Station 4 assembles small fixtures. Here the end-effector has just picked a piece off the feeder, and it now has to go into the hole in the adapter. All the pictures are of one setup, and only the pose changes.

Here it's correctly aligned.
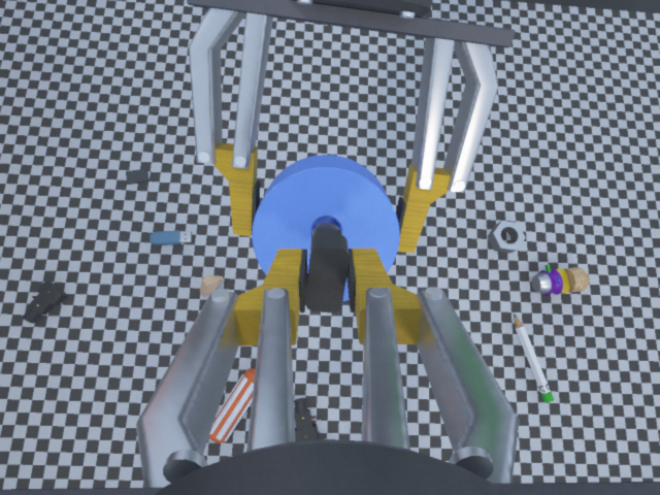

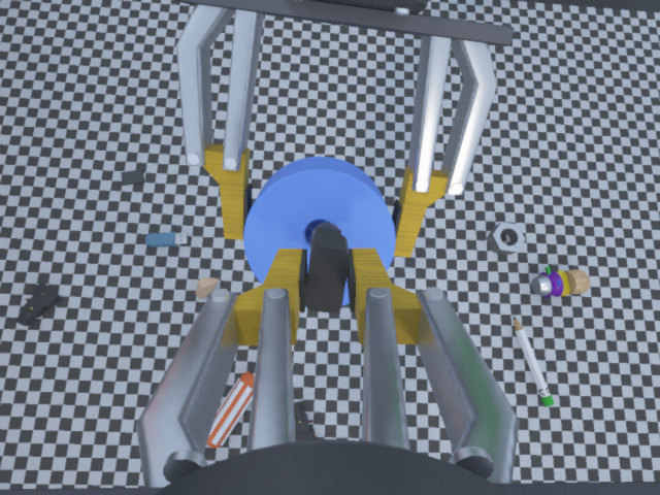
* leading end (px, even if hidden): [326, 235]

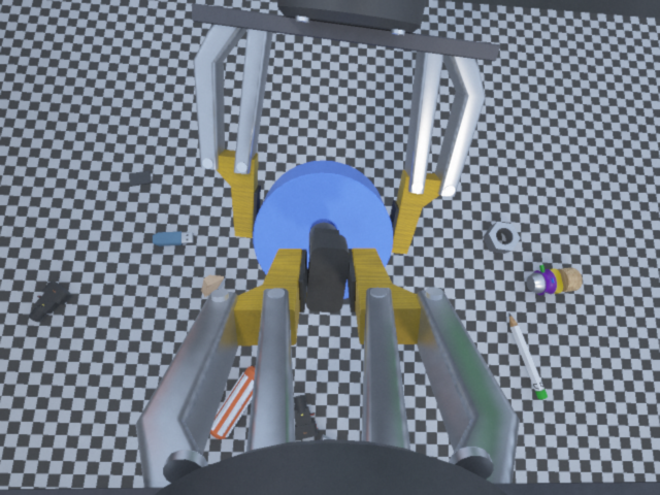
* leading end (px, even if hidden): [323, 235]

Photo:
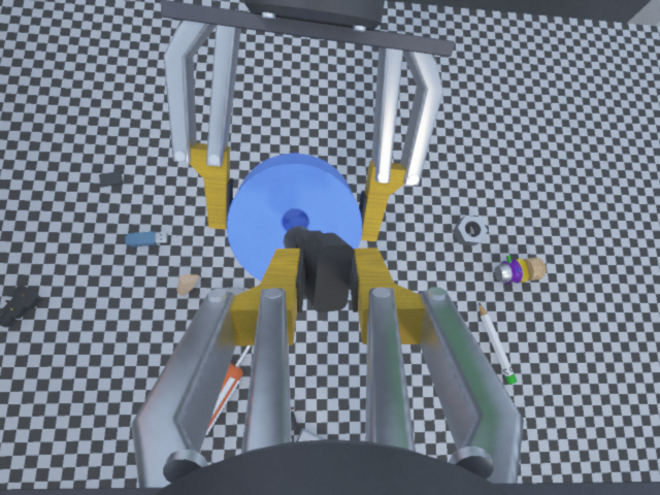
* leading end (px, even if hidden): [297, 239]

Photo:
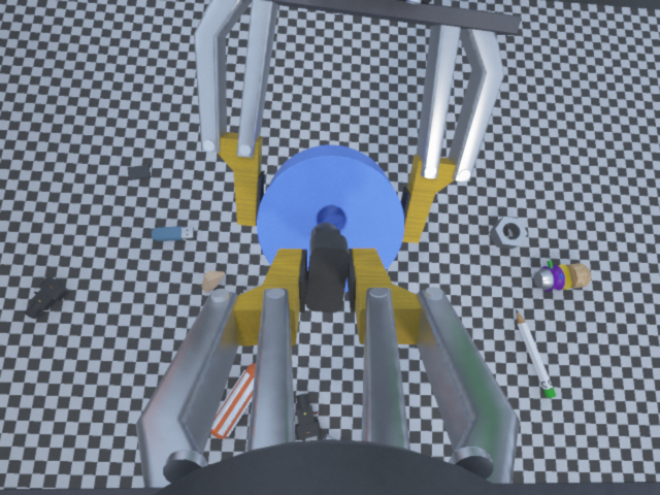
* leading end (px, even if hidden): [325, 235]

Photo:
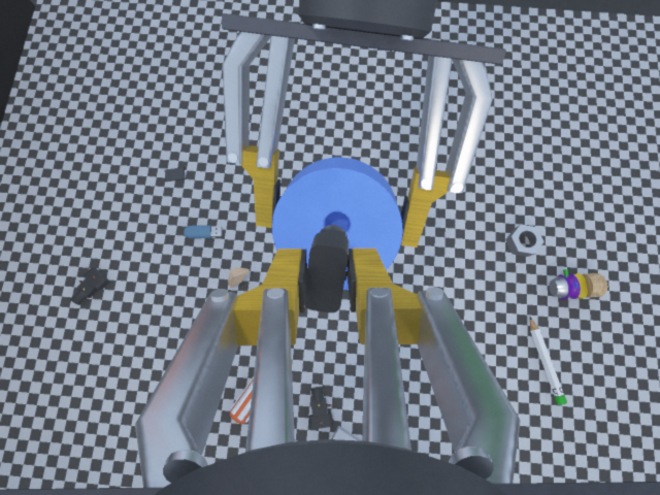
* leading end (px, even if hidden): [332, 238]

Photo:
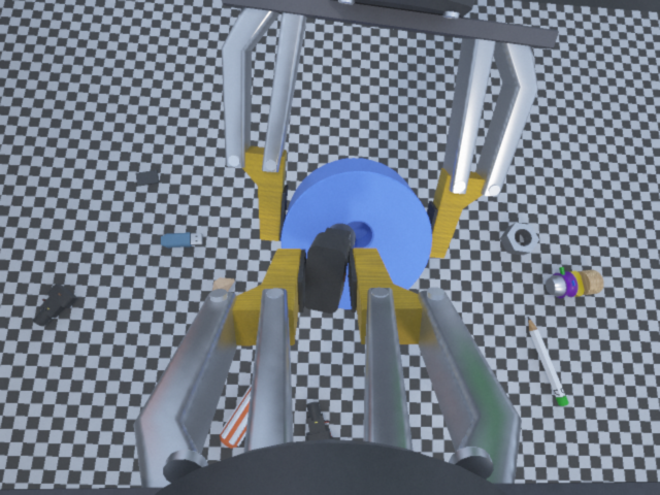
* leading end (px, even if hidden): [341, 236]

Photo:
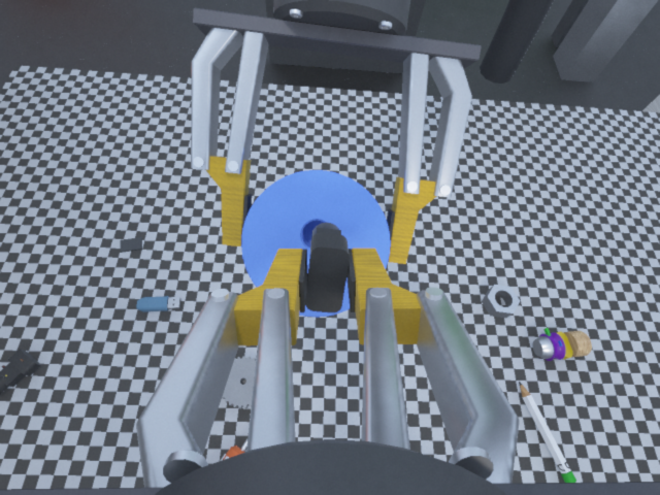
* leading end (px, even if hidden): [326, 235]
